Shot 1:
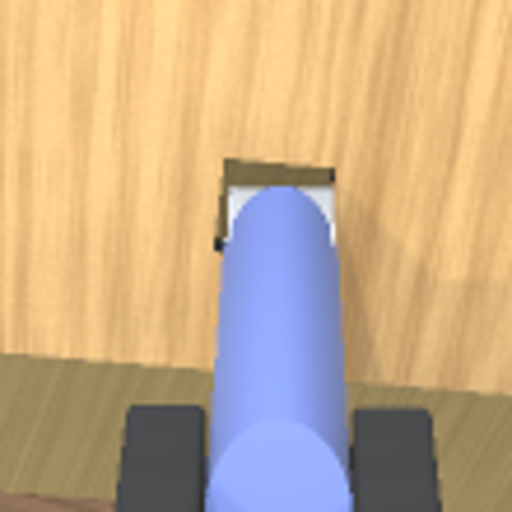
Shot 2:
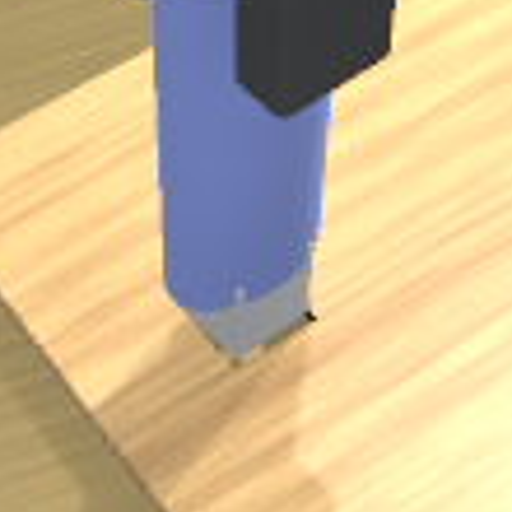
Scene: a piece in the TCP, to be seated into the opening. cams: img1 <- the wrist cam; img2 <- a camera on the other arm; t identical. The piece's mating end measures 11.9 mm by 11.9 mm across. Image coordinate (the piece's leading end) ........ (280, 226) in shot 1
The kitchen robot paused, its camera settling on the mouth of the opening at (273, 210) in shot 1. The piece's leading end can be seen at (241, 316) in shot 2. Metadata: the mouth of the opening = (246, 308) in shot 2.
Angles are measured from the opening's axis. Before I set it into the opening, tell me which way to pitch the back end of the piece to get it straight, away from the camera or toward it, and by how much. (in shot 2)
Toward the camera by 5°
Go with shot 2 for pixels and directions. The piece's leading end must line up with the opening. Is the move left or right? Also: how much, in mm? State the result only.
right, 0.8 mm
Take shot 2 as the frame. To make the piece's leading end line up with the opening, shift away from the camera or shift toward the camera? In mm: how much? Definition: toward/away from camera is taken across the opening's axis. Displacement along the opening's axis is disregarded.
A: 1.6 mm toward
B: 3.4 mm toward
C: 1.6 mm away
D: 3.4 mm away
C
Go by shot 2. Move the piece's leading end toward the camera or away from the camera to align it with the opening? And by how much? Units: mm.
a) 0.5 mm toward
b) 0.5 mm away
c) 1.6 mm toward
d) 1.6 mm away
d
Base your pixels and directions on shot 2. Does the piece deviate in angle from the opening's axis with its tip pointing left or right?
left
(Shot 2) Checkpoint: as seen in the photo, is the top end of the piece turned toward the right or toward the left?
right
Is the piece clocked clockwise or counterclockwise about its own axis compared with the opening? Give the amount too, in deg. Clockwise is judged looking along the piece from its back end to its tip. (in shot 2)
counterclockwise, 6°
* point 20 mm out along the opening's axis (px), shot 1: (277, 309)
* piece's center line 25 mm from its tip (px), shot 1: (280, 331)
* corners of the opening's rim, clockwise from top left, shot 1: (224, 158), (335, 168), (320, 261), (213, 252)
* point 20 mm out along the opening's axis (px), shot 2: (239, 213)
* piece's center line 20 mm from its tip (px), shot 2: (243, 208)
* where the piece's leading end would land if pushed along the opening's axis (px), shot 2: (241, 319)
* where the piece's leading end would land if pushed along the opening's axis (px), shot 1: (280, 222)
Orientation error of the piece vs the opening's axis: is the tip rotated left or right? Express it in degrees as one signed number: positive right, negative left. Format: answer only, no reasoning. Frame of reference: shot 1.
+1
